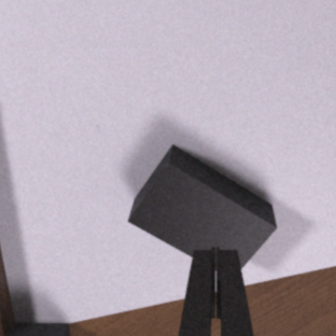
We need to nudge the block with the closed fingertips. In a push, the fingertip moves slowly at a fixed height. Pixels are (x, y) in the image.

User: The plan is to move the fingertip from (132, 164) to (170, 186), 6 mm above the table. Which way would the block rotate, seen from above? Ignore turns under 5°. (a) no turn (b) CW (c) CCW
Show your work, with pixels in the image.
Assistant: In the image, it goes mostly right.
The center of mass is at (202, 212). Projected to the push's height, it's at (203, 205).
The push's line passes through the center of mass.
Pushing right, through the center of mass, slides it with almost no turn.
Answer: a
